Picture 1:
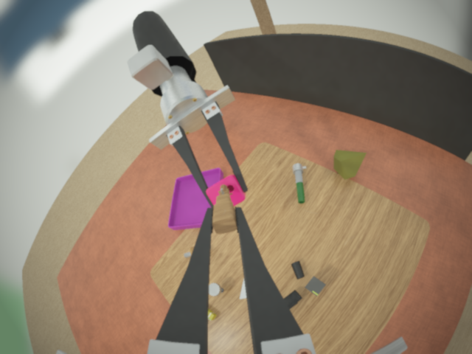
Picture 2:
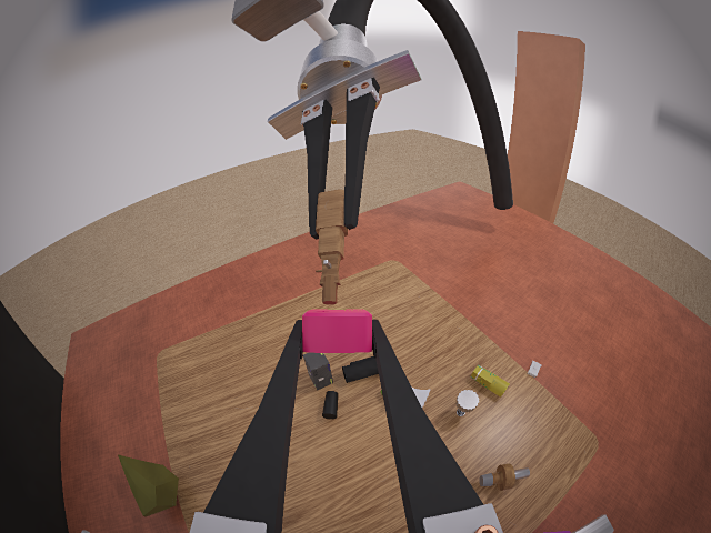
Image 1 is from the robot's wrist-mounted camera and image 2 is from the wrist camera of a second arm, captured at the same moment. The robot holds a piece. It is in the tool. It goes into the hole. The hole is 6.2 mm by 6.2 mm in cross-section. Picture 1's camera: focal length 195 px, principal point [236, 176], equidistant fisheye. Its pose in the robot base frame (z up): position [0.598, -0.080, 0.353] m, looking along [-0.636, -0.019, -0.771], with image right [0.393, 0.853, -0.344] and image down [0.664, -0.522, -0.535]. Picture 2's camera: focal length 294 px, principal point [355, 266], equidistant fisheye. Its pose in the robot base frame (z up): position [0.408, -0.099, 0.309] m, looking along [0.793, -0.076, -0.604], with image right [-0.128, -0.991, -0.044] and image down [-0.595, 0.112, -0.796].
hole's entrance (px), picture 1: [230, 188]
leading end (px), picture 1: [223, 187]
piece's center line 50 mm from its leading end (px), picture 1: [224, 222]
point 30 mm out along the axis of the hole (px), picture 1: [225, 195]
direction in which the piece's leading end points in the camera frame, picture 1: [-0.07, -0.39, 0.92]
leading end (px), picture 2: [329, 303]
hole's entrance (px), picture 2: [321, 311]
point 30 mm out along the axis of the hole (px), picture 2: [321, 241]
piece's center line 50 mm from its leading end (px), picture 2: [333, 203]
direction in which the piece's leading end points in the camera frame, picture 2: [0.01, 0.91, -0.41]
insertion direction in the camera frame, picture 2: [0.00, 1.00, -0.09]
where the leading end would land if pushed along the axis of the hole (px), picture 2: [329, 311]
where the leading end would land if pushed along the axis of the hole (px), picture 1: [224, 186]
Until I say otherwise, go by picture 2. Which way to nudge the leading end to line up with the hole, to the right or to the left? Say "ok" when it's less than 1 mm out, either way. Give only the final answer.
left
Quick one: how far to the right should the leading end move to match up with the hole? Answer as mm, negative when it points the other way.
-3
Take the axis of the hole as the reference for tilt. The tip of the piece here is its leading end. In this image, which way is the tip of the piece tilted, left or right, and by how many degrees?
Left, 2 degrees
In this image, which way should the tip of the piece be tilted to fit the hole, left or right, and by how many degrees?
Right, 2 degrees
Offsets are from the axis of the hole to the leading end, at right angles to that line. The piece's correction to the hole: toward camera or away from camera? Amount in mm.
Away from camera, 4 mm.
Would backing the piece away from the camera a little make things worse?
No
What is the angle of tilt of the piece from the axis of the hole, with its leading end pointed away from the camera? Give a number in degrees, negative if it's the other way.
-19
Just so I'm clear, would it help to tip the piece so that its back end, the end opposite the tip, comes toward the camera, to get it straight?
Yes
